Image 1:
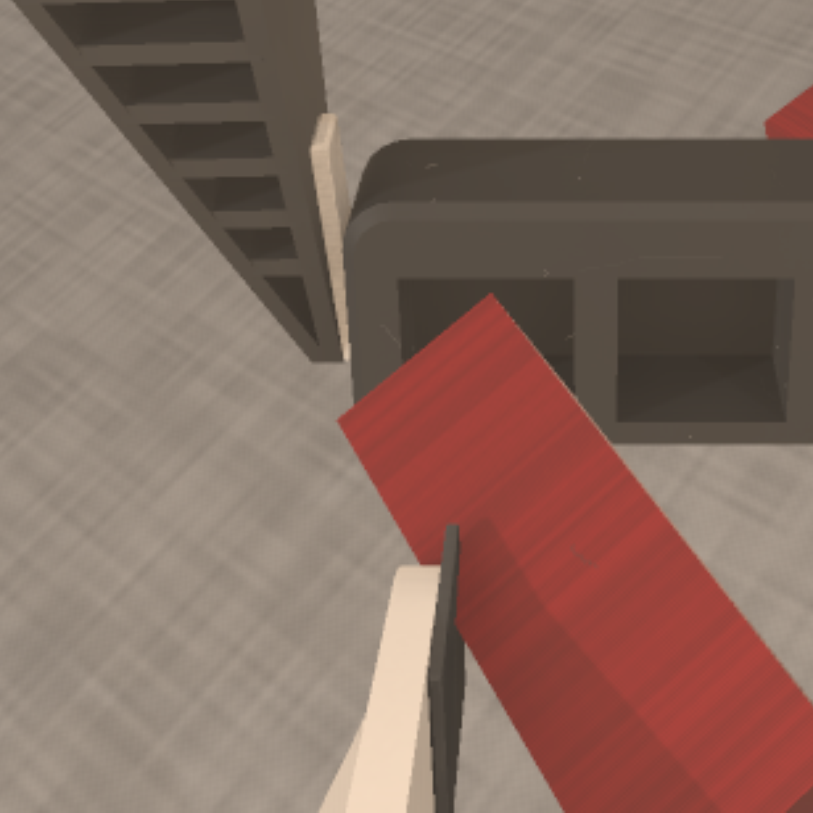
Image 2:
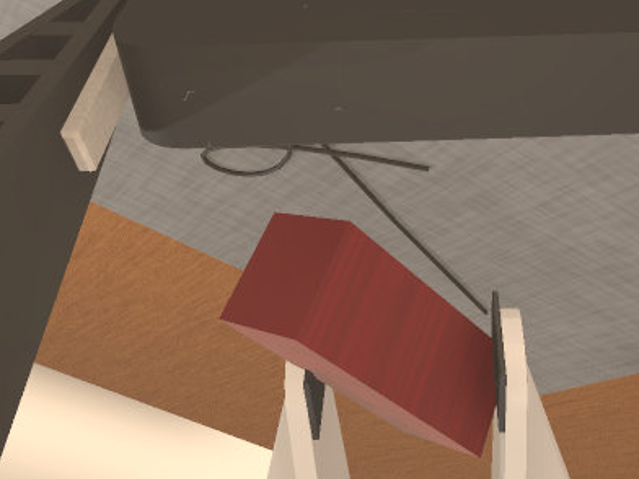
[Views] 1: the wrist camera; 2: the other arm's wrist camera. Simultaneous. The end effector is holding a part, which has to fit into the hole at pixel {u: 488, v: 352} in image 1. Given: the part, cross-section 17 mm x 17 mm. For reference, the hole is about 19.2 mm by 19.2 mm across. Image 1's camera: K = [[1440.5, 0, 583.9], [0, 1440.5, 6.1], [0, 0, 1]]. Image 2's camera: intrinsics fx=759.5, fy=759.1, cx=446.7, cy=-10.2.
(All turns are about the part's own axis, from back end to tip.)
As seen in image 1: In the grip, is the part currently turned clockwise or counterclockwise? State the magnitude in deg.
Counterclockwise, 26°
